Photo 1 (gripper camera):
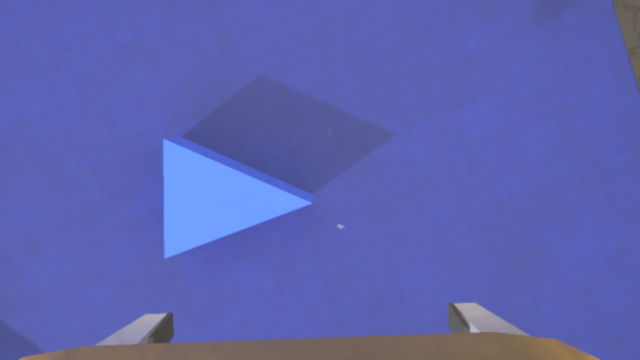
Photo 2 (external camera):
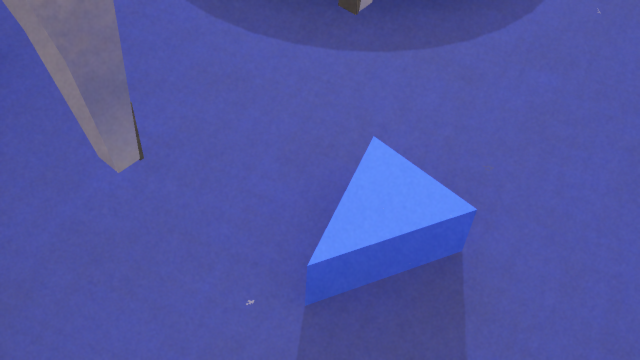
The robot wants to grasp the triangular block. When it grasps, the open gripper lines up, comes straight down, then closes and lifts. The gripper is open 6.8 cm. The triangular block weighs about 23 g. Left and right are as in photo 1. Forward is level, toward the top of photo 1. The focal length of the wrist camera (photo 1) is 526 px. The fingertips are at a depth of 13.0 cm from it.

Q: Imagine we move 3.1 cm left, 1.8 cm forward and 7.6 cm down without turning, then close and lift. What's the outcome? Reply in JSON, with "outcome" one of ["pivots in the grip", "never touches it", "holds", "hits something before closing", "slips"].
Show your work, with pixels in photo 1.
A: Open fingertips: (146, 203) and (321, 197)
Their height above the table: 0.6 cm
Way in: clear.
The fingers overlap it by 1.7 cm from their tips.
Width at the pads: 5.2 cm
Once gripped, the pads press on it head-on.
Weight: about 23 g
Center of mass: (219, 196), 1.4 cm horizontally from the middle of where it's gripped
The pads can hold that.
Answer: {"outcome": "holds"}
